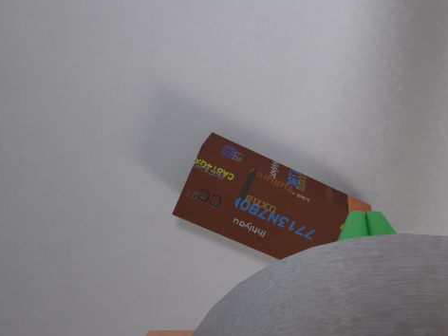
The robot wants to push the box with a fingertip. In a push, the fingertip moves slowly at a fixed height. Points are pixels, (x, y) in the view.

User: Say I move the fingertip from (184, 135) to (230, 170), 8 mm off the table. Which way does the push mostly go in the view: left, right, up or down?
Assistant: right

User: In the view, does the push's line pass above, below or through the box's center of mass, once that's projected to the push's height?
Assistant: Through it

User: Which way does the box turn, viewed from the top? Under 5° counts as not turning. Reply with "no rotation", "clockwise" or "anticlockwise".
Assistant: no rotation
